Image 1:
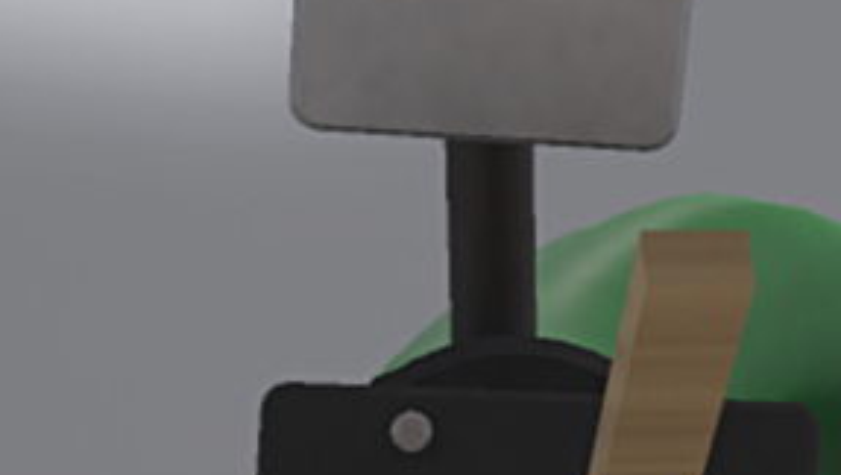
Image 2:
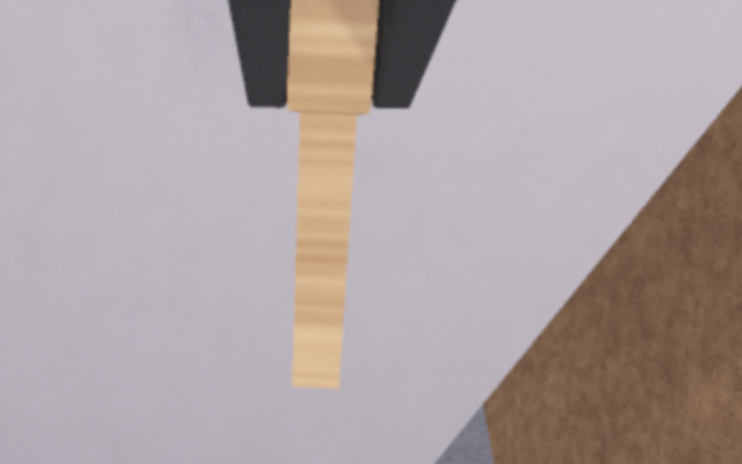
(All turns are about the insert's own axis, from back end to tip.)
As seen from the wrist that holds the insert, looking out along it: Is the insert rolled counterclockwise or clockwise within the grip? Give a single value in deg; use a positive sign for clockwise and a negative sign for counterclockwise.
4
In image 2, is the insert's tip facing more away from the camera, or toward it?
Away
